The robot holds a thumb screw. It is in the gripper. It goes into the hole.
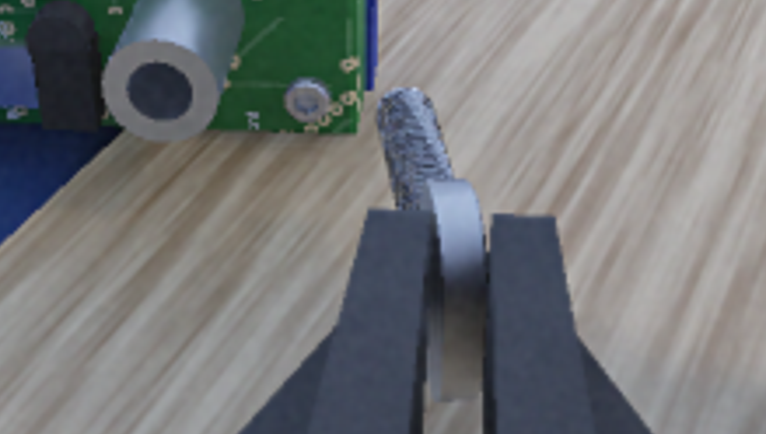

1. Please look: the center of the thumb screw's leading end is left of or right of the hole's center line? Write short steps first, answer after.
Tip at (404, 111), hole at (159, 91)
Gap along the axis ≈ 0.7 mm
Pushed straight in, it lands at (404, 107)
Its miss has a component of 241.6 px right
Scale that way ≈ 9.93 px/mm
Offset = 241.6 / 9.93 = 24.3 mm
Answer: Right
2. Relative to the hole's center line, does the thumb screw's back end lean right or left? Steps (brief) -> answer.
Tip at (404, 111)
30 mm back along its center line: (453, 298)
If it were straight, that would be at (383, 300)
The difference has a component of 66.8 px right
At about 12.05 px/mm, that's 66.8 / 12.05 = 5.5 mm
Its back end leans asin(5.5 / 30) = 11° that way, so its tip points left
Answer: Right
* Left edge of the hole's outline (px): (127, 83)
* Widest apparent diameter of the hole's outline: 68 px
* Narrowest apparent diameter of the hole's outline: 57 px
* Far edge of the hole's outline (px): (154, 119)
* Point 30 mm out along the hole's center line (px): (89, 274)
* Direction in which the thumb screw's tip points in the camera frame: [-0.19, -0.59, 0.78]
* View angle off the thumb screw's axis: 32 deg
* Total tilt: 11 deg
